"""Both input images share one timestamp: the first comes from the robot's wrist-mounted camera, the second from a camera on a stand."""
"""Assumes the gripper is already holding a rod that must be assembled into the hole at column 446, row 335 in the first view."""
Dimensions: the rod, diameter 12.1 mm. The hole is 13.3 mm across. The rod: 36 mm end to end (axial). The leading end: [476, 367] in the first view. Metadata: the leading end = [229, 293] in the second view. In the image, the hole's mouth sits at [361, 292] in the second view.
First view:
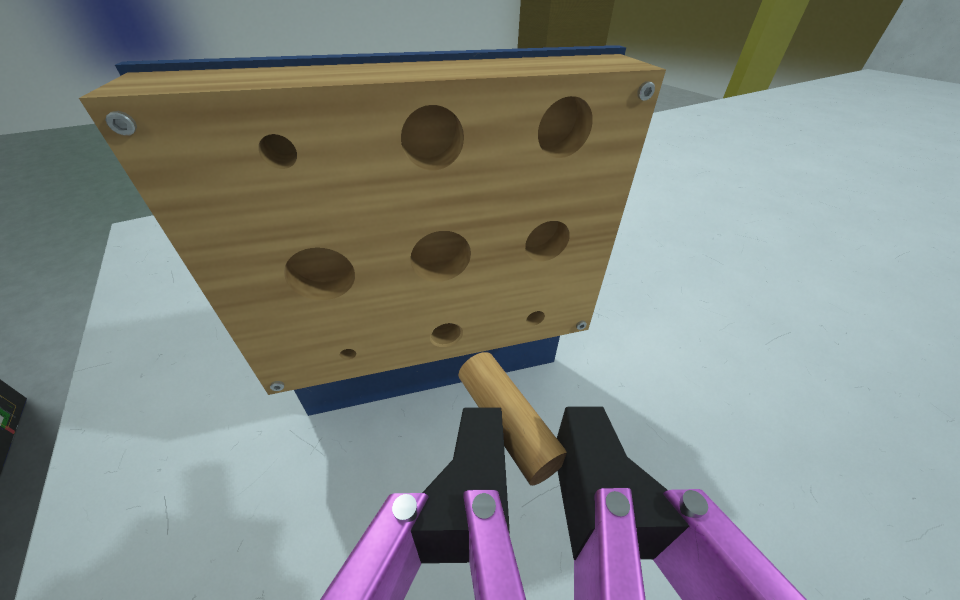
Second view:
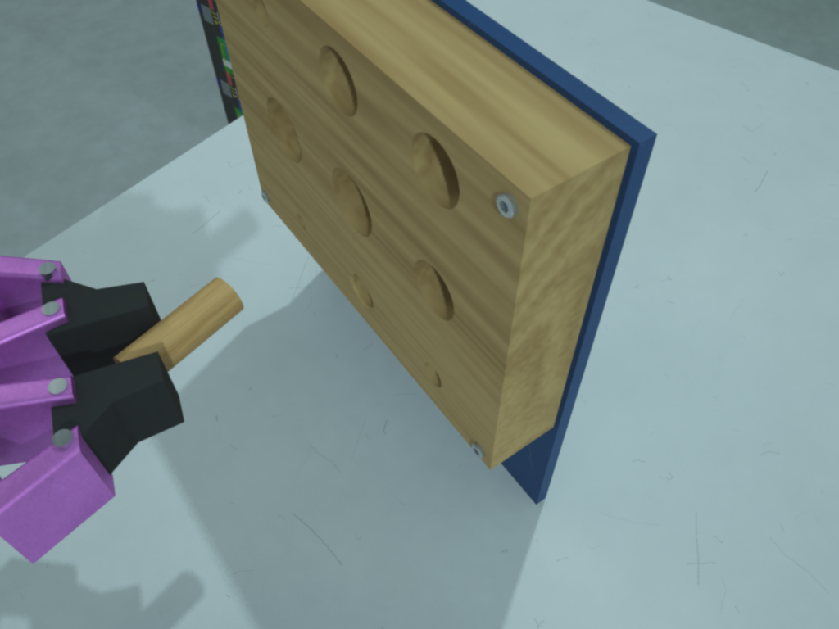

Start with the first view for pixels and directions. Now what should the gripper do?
Tilt the rod's rear end 15 deg left and 3 deg closer to the camera, pivoting on its leading end. Move the rod 0.68 cm left and 3.10 cm farther from the camera. Then guide it straight in.
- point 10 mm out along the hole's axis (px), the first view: [451, 352]
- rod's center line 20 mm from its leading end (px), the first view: [513, 419]
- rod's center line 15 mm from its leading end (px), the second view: [188, 326]
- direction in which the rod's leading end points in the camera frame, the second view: [0.63, -0.62, 0.46]
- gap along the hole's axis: 4.40 cm
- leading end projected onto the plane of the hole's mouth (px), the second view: [357, 230]
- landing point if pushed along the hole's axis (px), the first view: [446, 279]
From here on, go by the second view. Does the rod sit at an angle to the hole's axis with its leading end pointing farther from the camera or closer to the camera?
farther
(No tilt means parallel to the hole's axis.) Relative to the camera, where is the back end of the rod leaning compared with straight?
Toward the camera
